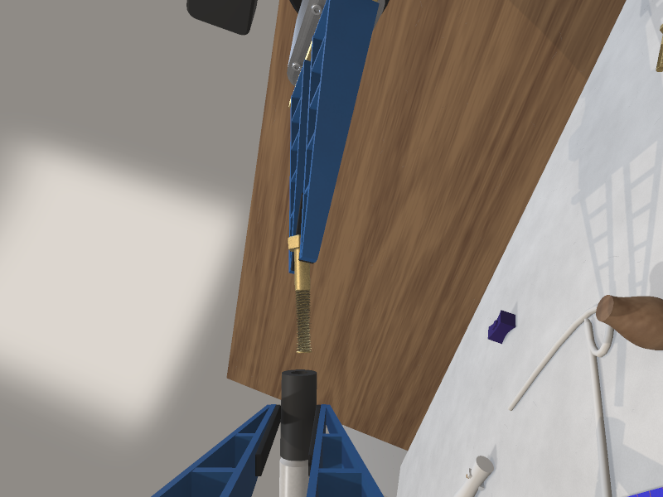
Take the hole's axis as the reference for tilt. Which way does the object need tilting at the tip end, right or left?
Left
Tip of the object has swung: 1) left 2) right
2
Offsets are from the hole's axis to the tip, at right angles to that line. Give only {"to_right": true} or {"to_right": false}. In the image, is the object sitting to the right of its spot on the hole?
{"to_right": true}
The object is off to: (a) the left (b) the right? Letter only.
b
